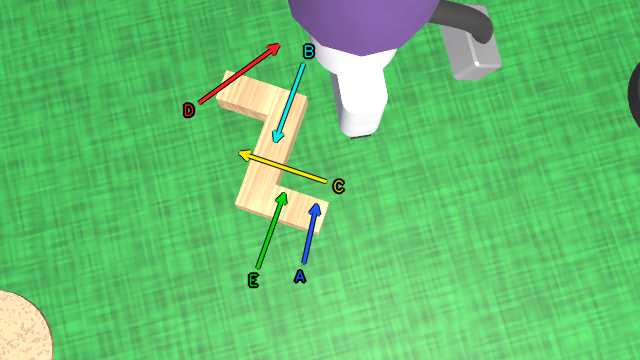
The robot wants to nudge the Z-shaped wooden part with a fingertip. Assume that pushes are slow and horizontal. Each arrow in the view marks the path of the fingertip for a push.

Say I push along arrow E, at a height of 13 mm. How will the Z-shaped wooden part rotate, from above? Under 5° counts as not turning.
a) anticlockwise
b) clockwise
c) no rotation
a
